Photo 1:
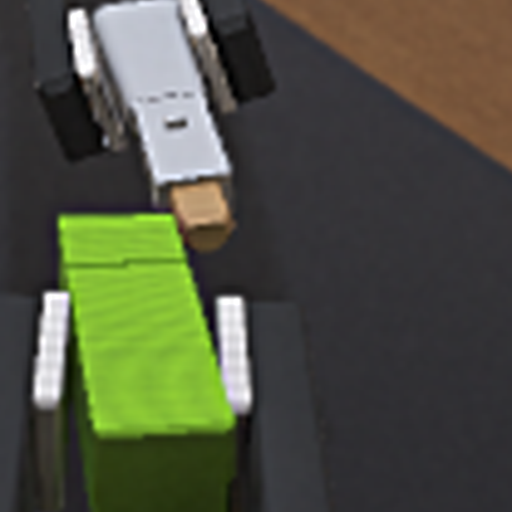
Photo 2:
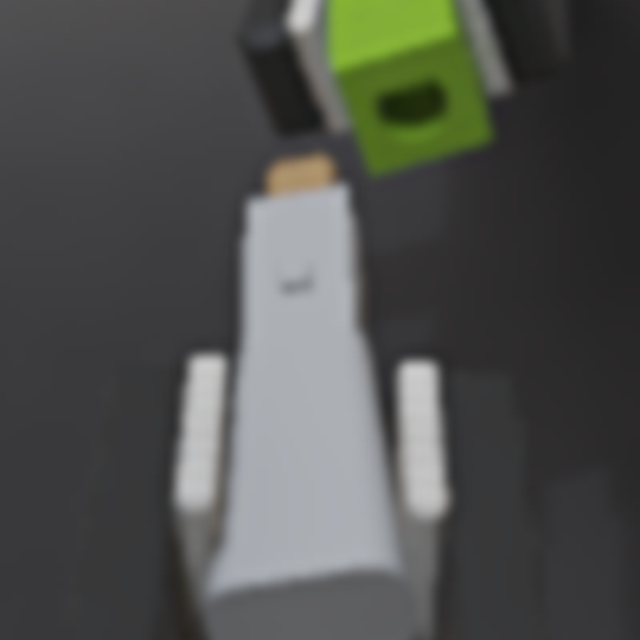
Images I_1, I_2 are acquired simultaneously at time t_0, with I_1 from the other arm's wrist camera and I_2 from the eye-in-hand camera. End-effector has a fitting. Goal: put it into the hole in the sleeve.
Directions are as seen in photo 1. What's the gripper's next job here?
Roll the fitting 8 deg anticlockwise, as seen from its tail end. Shift the fitting 10 mm to the left and 3 mm nearer to the camera. Then guide it straight in.
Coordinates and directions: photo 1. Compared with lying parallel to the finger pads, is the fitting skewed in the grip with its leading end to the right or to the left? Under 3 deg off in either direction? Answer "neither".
neither
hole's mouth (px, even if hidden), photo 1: (115, 265)
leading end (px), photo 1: (207, 233)
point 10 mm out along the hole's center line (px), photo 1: (104, 216)
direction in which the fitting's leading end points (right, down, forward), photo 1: [0.22, 0.30, -0.93]
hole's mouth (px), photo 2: (412, 105)
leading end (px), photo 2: (303, 173)
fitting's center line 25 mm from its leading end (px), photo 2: (305, 341)
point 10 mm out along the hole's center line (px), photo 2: (418, 163)
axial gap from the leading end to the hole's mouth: 6 mm
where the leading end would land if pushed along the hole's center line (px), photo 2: (303, 139)
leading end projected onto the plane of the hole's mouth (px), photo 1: (216, 262)
